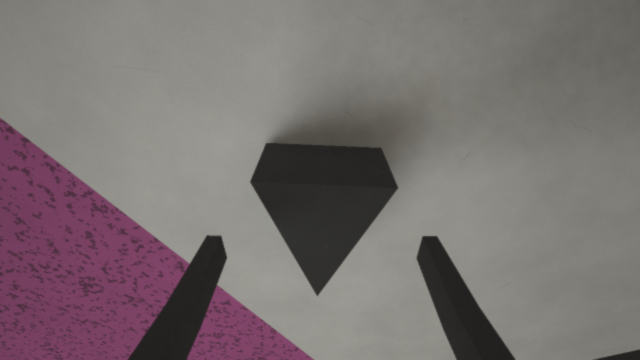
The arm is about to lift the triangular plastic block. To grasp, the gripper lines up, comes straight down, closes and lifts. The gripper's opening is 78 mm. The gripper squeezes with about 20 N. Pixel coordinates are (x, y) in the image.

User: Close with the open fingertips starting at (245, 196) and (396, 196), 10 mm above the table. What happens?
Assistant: It's held firmly, and lifts cleanly.
